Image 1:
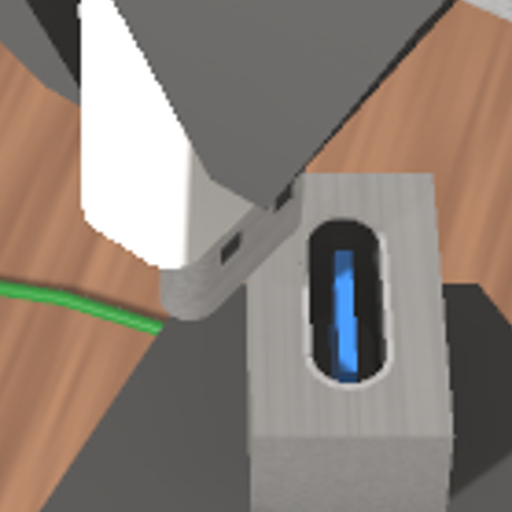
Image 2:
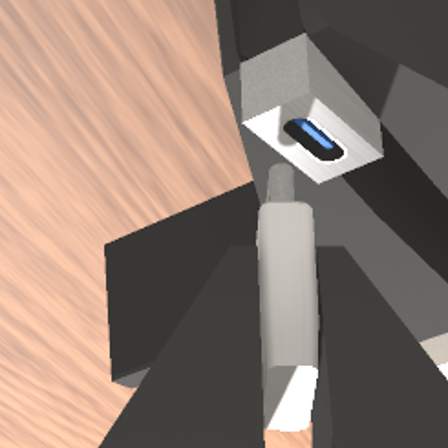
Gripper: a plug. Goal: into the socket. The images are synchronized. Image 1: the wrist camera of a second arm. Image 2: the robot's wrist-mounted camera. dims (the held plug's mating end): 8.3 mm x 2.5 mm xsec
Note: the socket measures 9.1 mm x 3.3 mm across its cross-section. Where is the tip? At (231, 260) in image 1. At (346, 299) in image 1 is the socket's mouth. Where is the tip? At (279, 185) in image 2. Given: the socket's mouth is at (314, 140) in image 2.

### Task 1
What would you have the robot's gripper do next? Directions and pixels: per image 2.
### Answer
Tilt the plug's back end 2° away from the camera, pivoting on its tip. Twist it 39° counterclockwise, as seen from its back end. Shift the plug 4.0 mm right and 3.1 mm towards the camera. Then guide it straight in.
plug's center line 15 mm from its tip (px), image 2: (284, 307)
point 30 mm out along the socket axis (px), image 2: (333, 403)
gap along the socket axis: 3.4 mm
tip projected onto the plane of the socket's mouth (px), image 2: (277, 159)
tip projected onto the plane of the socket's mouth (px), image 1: (231, 308)
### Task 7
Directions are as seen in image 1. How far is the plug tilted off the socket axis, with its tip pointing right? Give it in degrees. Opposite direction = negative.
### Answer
-1
